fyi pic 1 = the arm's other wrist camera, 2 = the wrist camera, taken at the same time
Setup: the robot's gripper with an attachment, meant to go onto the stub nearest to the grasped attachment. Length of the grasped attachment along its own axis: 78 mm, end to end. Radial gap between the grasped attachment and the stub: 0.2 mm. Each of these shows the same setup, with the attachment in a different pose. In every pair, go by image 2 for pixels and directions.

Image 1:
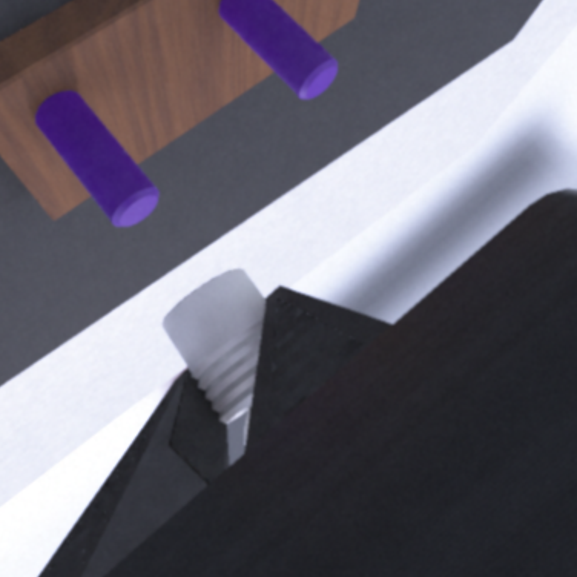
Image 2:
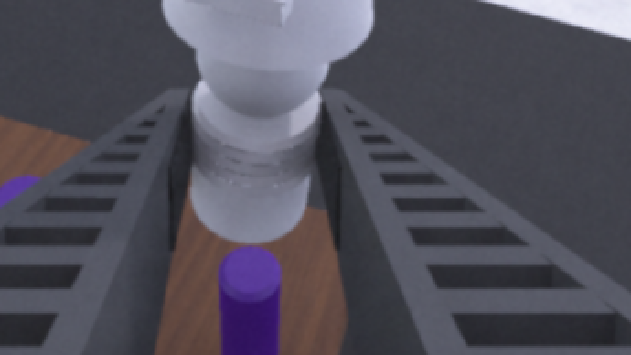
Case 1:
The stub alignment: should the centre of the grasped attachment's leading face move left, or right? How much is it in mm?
0.1 mm right
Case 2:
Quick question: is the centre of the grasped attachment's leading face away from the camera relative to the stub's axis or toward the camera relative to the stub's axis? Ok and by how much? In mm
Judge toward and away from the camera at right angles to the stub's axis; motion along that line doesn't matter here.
4.2 mm toward
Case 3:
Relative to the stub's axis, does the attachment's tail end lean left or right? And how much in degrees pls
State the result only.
4° right
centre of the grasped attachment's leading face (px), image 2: (248, 194)

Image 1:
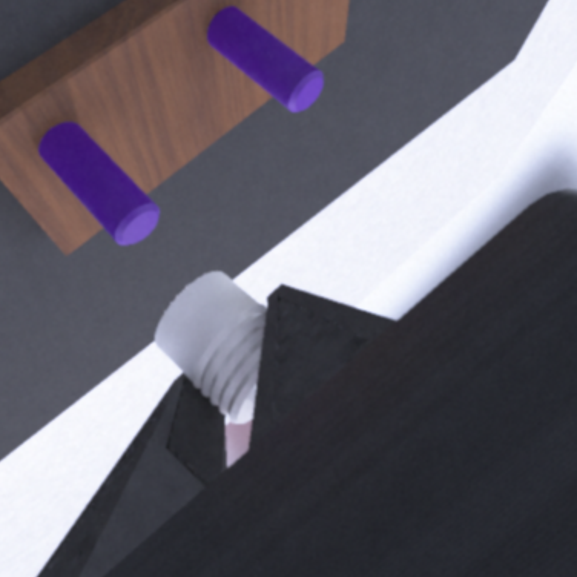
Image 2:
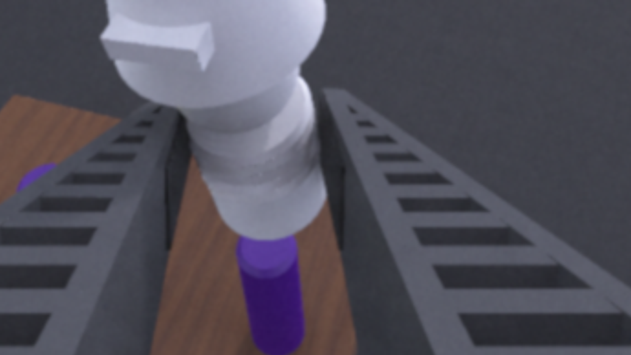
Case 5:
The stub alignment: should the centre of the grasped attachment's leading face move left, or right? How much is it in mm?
3.1 mm left
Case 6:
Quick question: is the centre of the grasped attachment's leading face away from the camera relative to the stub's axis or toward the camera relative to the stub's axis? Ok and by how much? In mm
5.3 mm toward
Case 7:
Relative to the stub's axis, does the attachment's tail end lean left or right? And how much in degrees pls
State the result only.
6° left
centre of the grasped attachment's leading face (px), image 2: (271, 187)

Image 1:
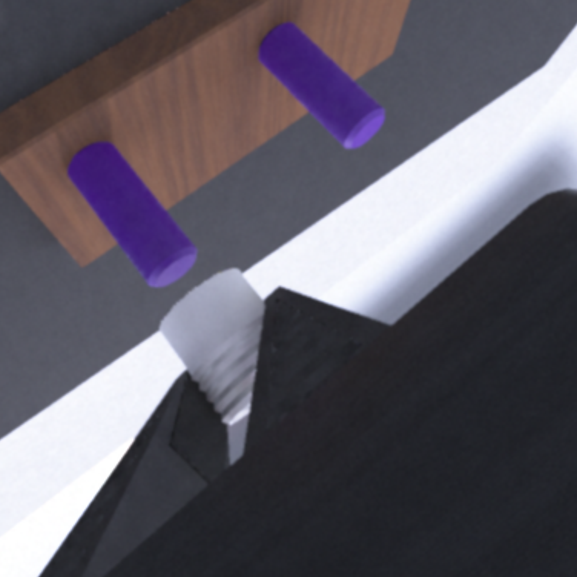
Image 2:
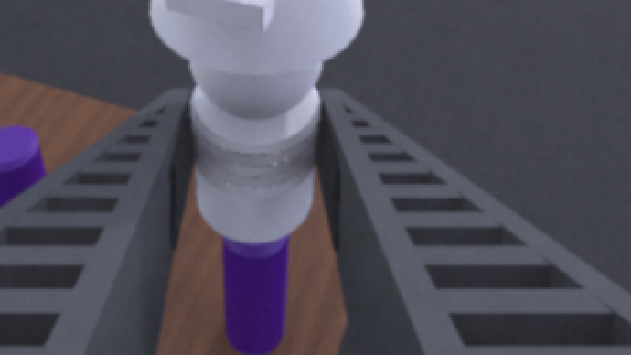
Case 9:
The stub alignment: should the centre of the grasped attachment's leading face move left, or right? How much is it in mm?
0.2 mm right
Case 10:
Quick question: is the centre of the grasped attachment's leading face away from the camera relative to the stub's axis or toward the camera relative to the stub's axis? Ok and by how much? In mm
0.0 mm
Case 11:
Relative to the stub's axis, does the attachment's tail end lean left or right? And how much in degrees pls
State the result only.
0°
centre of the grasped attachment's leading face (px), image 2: (254, 193)

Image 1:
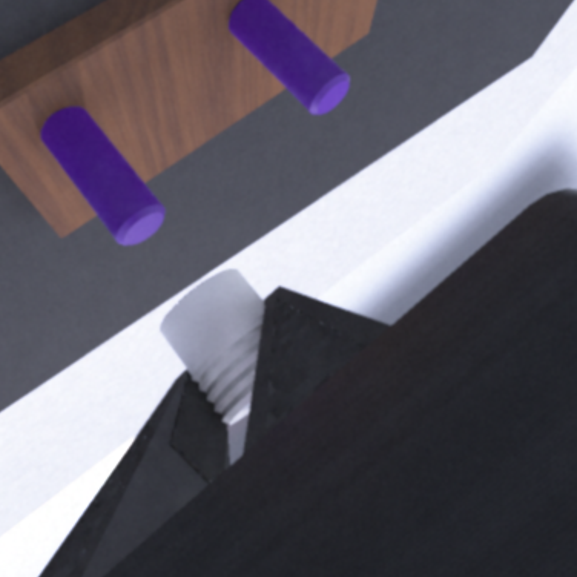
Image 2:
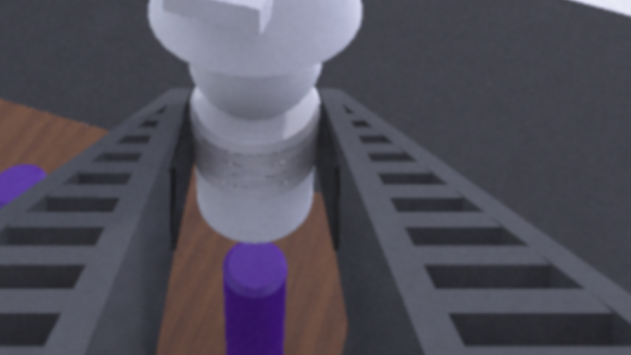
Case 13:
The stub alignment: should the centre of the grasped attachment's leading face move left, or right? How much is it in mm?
0.0 mm
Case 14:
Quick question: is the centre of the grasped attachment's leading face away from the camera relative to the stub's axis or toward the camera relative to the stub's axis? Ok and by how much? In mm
0.0 mm
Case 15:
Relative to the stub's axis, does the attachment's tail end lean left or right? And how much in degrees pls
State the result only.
0°
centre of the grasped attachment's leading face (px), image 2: (254, 193)

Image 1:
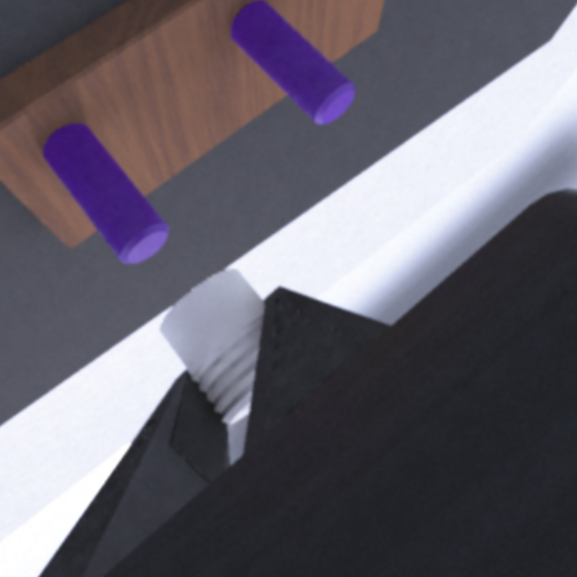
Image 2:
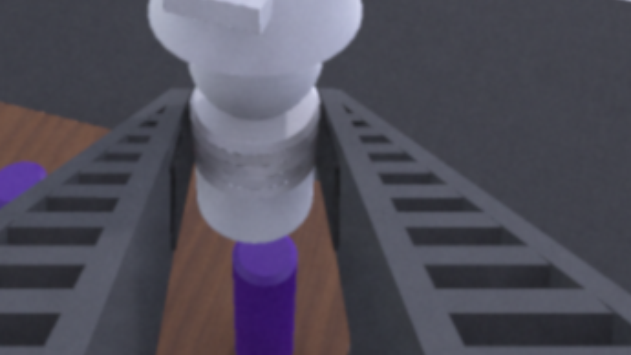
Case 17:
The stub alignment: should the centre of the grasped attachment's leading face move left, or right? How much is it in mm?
2.2 mm right
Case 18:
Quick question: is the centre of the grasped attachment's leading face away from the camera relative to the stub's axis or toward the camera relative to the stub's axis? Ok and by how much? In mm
0.1 mm away
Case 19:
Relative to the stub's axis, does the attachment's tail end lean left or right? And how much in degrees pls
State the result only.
0°
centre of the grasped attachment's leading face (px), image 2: (254, 193)
